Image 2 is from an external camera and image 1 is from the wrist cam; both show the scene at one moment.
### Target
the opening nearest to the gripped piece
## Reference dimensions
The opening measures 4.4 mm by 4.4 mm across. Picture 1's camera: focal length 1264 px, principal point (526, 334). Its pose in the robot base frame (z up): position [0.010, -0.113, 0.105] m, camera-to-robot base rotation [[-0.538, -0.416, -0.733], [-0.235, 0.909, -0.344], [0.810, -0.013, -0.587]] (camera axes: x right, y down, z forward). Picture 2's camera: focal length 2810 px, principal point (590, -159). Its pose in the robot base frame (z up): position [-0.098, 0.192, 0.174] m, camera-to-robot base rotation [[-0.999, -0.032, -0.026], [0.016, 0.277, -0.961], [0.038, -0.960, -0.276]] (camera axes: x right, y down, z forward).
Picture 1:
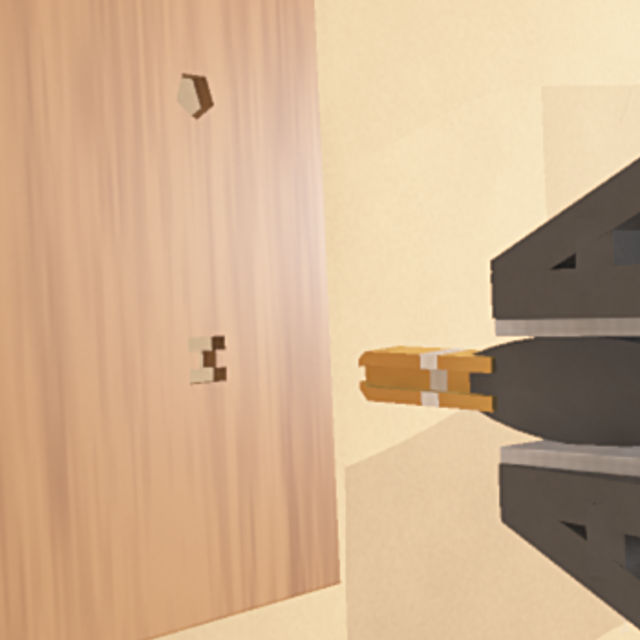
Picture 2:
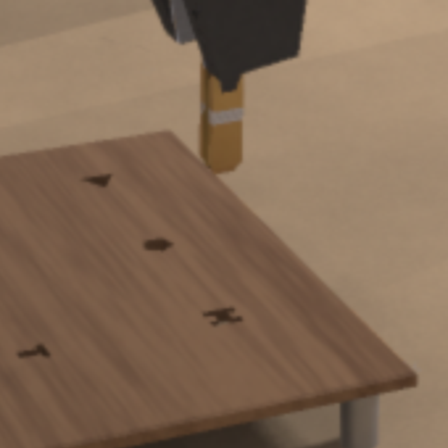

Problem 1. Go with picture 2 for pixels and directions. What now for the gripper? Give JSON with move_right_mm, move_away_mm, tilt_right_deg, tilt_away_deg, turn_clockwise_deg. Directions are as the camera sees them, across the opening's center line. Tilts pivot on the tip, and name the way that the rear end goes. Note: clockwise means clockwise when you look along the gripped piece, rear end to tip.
{"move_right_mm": 0.4, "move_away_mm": 1.2, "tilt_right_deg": -1, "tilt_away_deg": 2, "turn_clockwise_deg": 3}

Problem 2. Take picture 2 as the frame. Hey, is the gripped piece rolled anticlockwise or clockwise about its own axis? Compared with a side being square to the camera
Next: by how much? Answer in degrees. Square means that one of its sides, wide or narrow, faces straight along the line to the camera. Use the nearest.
Can't tell exactly from this view: somewhere between 1° anticlockwise and 39° anticlockwise. A closer look or another angle would help.
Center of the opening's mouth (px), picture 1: (207, 359)
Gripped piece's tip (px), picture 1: (369, 372)
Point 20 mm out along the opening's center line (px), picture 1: (364, 359)
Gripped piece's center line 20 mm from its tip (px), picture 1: (569, 385)
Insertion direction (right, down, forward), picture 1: [-0.81, 0.01, 0.59]
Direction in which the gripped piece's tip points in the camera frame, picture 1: [-0.81, -0.03, 0.58]
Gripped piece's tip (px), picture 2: (220, 168)
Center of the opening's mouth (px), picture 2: (222, 316)
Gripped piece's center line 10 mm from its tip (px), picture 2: (221, 97)
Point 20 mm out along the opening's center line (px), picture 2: (223, 174)
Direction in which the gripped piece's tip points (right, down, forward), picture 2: [-0.06, 0.95, 0.31]
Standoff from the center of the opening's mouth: 21 mm
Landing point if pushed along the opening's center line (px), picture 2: (219, 320)
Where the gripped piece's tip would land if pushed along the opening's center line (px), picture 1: (201, 371)

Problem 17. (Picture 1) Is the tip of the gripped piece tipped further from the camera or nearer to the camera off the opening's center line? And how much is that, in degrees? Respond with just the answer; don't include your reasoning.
0°
